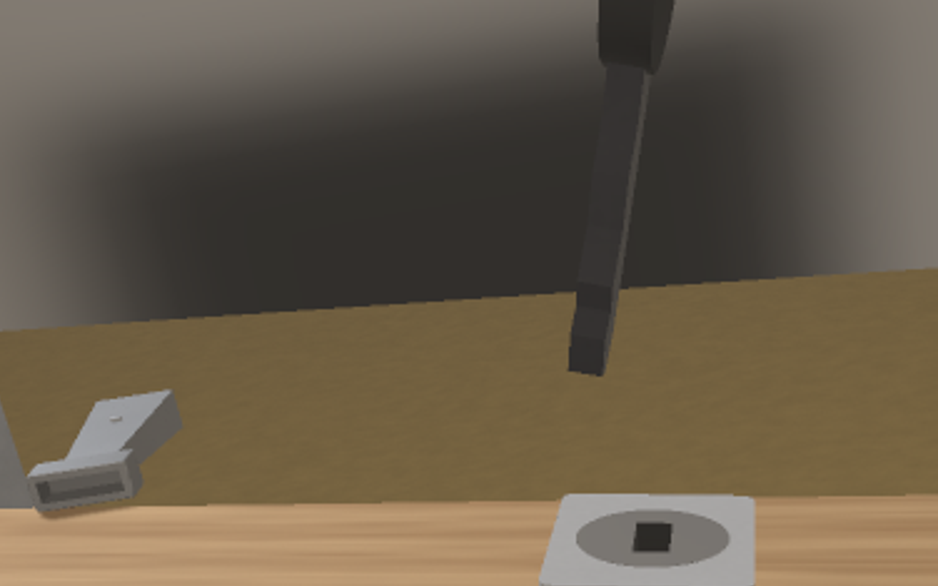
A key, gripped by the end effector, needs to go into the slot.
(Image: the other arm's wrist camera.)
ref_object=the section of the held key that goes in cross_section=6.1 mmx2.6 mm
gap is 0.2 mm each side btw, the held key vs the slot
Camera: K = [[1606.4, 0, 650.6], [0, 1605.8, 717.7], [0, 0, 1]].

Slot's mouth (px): (652, 537)
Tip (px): (586, 371)
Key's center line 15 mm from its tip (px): (616, 162)
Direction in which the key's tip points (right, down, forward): [-0.16, 0.91, 0.38]
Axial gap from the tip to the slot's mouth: 13.2 mm
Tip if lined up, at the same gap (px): (652, 372)
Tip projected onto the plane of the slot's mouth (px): (590, 537)

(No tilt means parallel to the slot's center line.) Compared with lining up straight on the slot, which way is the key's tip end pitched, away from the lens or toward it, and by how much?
Toward the lens, 5°

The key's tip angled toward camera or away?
toward

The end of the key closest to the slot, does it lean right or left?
It leans left.

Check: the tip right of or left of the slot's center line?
Left

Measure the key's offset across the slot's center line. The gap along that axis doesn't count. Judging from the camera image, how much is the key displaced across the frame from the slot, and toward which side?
4.9 mm toward the left
